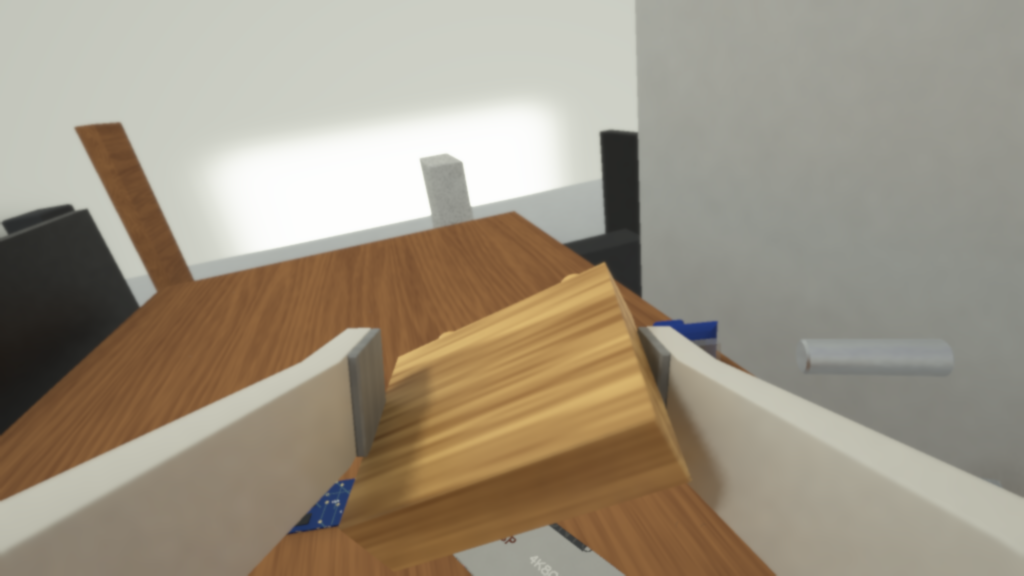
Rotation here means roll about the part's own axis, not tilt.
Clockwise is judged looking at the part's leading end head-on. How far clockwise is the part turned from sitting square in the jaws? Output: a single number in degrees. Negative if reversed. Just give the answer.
29

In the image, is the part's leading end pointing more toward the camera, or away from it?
away

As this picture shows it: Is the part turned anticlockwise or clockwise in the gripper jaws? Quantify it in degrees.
anticlockwise, 29°

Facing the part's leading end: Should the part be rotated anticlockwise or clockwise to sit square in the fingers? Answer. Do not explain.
anticlockwise

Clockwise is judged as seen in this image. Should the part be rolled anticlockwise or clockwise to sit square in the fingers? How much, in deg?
clockwise, 29°
